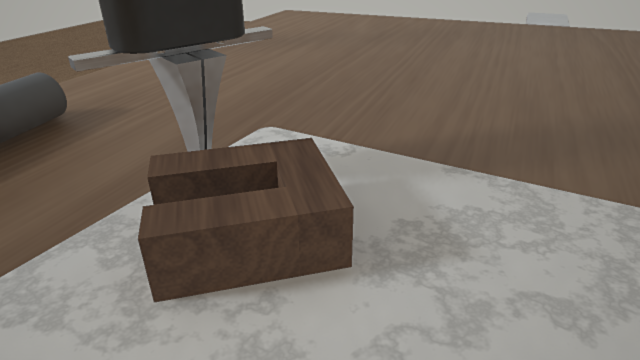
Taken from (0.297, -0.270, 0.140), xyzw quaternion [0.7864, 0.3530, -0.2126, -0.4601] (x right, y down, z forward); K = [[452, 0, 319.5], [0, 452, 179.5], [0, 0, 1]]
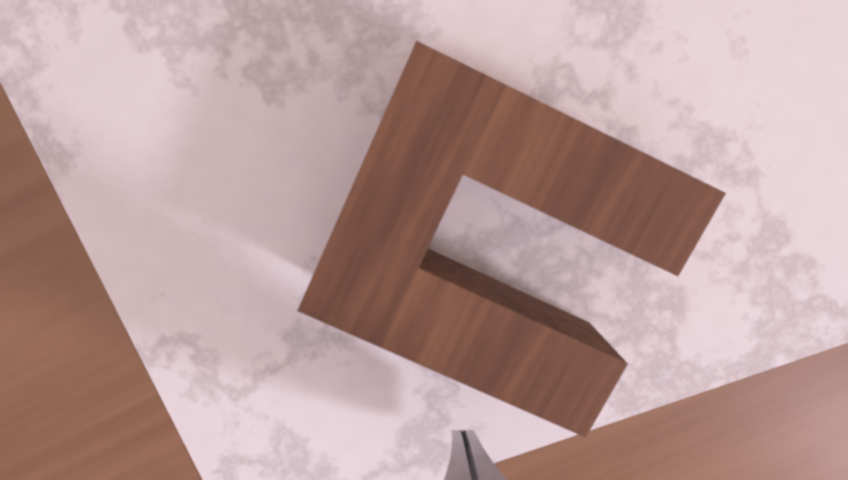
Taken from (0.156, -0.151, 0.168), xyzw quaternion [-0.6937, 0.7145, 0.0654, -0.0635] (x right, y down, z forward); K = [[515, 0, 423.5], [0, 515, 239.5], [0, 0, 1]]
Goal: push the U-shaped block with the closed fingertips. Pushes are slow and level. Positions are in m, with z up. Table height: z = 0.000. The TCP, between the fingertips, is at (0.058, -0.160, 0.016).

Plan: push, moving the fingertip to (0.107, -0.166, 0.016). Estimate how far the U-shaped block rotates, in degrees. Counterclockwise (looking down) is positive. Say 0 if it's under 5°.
0

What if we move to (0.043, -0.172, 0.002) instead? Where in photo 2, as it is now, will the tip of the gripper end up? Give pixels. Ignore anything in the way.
(493, 466)

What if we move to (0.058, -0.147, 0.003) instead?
(422, 431)
